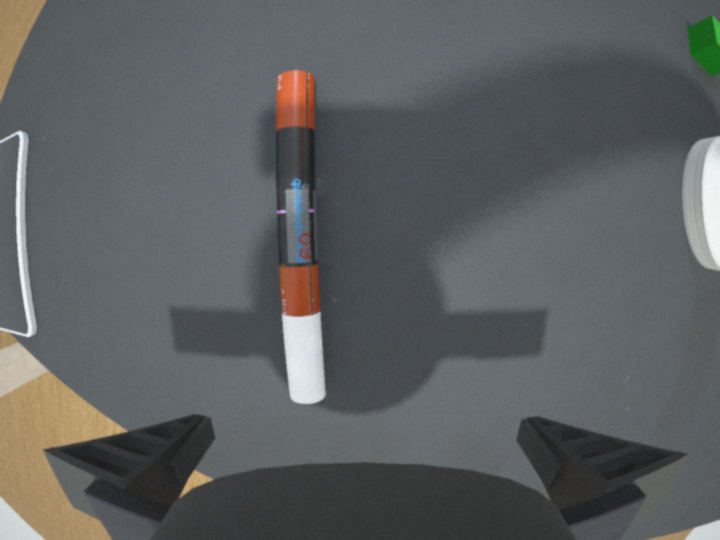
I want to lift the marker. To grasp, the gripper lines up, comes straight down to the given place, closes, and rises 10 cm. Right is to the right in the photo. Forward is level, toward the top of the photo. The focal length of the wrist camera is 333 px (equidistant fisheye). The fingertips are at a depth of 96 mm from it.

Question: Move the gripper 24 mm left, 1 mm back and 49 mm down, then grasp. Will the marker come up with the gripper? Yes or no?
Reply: Yes

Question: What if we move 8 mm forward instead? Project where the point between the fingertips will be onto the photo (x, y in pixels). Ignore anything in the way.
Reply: (366, 419)

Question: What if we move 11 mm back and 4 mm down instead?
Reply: (365, 456)

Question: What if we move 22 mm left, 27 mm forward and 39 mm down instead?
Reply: (312, 324)

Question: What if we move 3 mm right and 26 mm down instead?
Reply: (373, 400)

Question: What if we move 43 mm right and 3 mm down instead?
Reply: (492, 427)

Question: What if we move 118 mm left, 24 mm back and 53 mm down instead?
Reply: (155, 393)

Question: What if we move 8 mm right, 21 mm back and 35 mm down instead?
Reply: (384, 430)
